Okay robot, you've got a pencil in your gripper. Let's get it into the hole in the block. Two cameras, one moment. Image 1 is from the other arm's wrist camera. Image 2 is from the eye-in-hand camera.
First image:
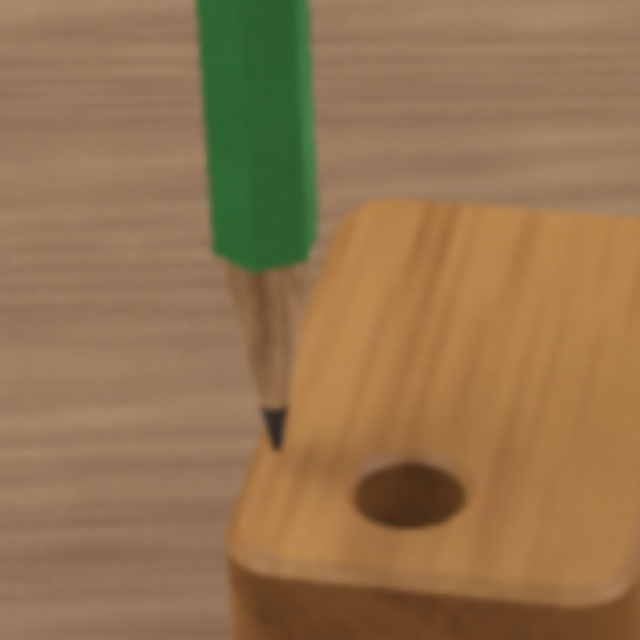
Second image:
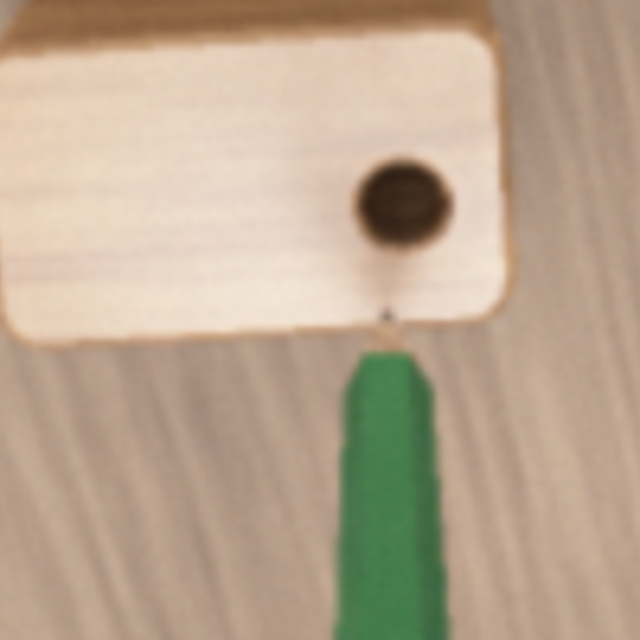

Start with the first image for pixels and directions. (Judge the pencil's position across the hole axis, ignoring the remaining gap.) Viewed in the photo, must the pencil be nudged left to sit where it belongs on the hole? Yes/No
No
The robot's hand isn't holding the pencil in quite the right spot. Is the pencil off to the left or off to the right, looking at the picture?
It's off to the left.
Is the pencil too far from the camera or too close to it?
Too far from the camera, by 5.4 mm.
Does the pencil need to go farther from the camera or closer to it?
Closer to the camera, by 5.4 mm.
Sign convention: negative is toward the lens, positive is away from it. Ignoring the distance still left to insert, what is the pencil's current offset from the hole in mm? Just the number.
5.4
